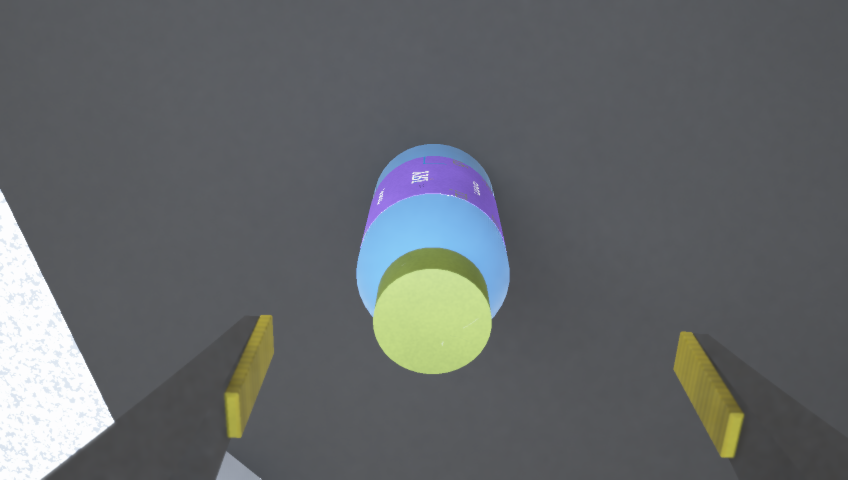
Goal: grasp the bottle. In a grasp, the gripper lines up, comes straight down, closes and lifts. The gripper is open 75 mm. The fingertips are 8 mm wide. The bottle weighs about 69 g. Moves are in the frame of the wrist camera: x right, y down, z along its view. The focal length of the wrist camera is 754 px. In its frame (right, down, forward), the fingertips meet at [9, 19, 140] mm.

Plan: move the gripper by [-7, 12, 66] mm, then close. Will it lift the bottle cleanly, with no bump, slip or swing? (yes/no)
no
